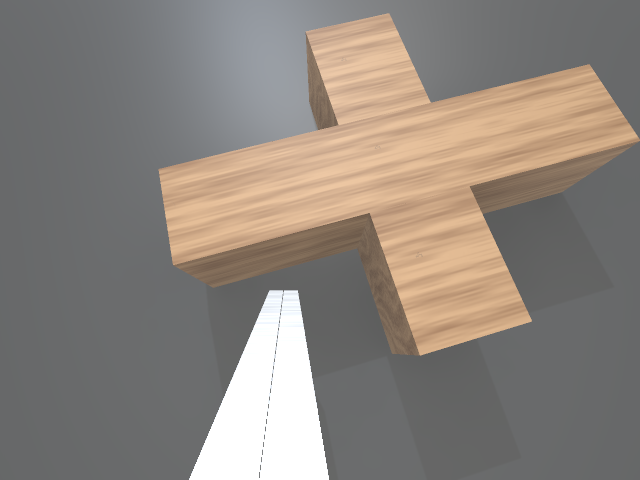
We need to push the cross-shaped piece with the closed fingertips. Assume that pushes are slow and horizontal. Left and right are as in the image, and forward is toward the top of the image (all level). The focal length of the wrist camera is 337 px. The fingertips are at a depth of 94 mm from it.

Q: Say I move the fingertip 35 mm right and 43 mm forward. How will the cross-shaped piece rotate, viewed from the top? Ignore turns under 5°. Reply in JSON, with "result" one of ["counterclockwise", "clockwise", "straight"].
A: {"result": "straight"}

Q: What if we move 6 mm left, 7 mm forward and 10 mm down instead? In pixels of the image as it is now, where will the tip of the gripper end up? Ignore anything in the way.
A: (272, 285)

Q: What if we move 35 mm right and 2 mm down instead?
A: (408, 306)

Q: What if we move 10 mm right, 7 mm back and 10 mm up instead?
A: (320, 328)
